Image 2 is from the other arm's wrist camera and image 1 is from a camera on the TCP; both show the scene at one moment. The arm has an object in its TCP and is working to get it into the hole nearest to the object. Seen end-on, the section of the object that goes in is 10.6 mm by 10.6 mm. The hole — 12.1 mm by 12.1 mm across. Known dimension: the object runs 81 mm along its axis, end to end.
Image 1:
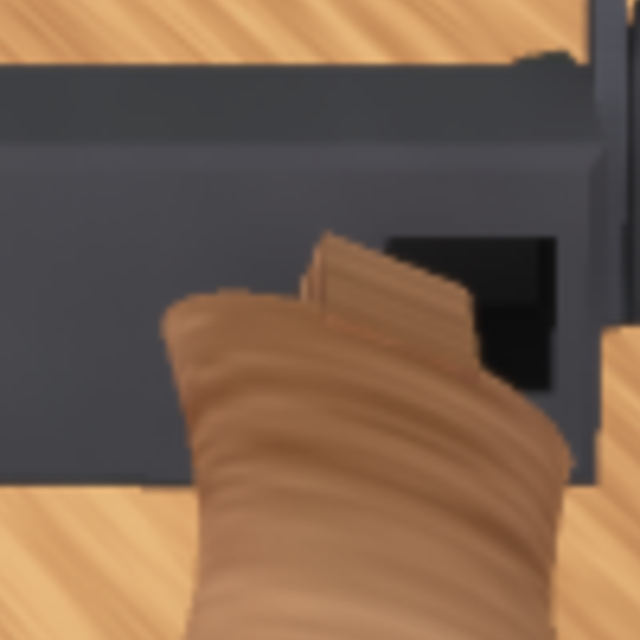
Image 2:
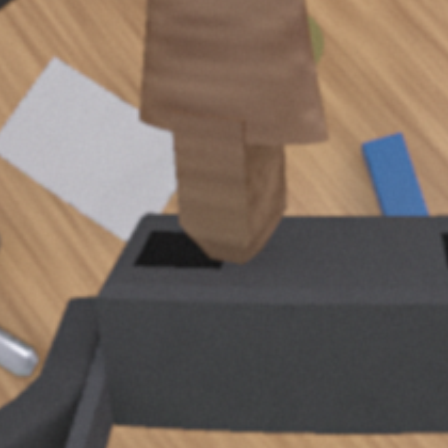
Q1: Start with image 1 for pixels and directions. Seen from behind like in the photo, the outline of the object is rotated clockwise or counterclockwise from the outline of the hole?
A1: clockwise
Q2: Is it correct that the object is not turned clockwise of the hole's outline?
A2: No
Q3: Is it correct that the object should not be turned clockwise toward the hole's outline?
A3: Yes
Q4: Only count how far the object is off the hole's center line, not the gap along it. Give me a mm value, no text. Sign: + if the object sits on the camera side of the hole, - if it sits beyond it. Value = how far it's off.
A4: 2.0
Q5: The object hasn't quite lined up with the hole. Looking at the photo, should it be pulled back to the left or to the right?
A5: It should be pulled back to the right.
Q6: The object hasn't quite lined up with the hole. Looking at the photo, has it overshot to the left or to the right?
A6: It has overshot to the left.
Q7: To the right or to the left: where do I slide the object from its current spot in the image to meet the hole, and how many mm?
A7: To the right, 7.4 mm
